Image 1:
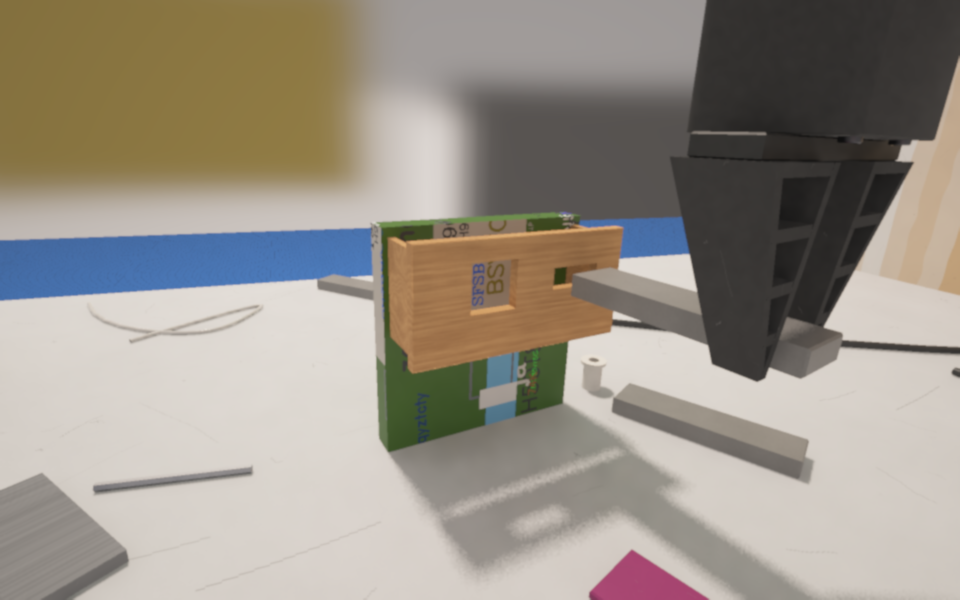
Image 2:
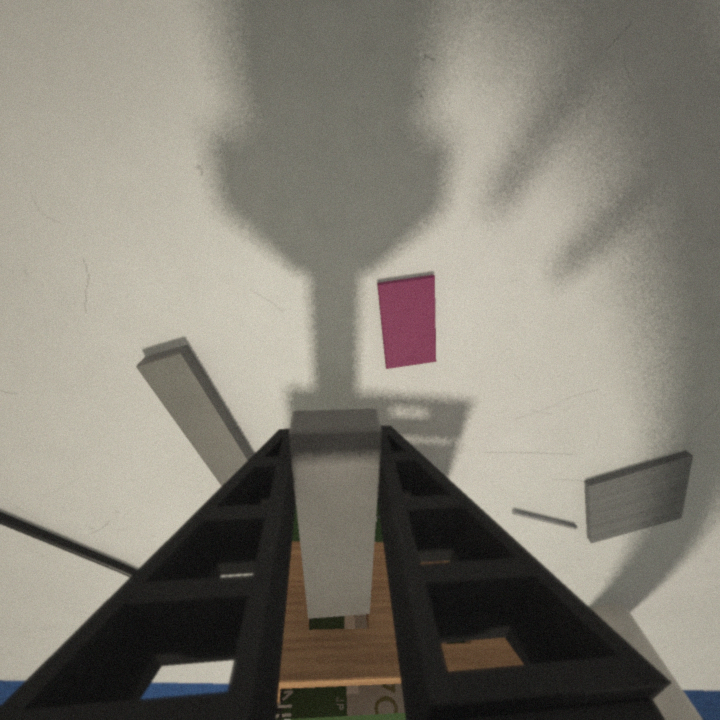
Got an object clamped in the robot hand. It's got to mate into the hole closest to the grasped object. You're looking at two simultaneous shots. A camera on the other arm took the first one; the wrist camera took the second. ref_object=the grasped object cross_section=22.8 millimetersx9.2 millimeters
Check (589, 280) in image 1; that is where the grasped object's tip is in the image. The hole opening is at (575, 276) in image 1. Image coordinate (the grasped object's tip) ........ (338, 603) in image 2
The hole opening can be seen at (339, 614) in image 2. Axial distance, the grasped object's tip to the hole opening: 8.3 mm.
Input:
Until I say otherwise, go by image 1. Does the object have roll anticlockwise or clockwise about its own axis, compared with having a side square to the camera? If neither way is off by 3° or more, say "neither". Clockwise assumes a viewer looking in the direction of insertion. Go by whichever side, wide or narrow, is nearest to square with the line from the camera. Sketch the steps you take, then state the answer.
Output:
Across its tip, its midline runs from (588, 289) to (590, 272)
Square to the camera, that would run from (586, 289) to (592, 272)
So it's rolled about 20° anticlockwise
So: Anticlockwise

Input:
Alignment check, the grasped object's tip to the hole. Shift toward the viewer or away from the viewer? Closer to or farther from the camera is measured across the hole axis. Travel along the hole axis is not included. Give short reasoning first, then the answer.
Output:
Image 1: tip at (589, 280), hole at (575, 276)
Image 2: tip at (338, 603), hole at (339, 614)
Let g be the gap along the axis, d the offset away from image 1's camera, and s the offset downward in image 1
s ≈ -0.4 mm
In image 1 it looks 6.3 mm out along the axis: 0.68 g + 0.73 d = 6.3
In image 2 it looks -1.0 mm across the axis (right is positive): -0.99 d + 0.13 s = -1.0
Solving: g = 8.2 mm, d = 1.0 mm
So: Toward

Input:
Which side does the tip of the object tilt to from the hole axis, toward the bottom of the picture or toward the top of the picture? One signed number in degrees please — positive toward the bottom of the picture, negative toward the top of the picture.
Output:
+2

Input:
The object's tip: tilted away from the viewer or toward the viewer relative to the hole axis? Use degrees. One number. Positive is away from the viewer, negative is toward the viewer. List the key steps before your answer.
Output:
Tip at (589, 280)
50 mm back along its center line: (697, 315)
If it were straight, that would be at (687, 318)
The difference has a component of 9.3 px away from the viewer
At about 1.76 px/mm, that's 9.3 / 1.76 = 5.3 mm
Its rear end leans asin(5.3 / 50) = 6° that way, so its tip points toward the viewer
So: -6
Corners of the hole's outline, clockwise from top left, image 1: (554, 268), (597, 263), (594, 284), (552, 290)
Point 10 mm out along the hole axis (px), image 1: (590, 282)
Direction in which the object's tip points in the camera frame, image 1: [-0.59, -0.27, 0.76]
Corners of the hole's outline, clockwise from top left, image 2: (310, 601), (367, 600), (369, 628), (308, 629)
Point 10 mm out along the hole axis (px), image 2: (341, 601)
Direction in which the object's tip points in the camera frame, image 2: [-0.02, 0.88, 0.48]
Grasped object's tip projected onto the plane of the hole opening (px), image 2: (336, 614)
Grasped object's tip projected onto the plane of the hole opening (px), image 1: (577, 276)
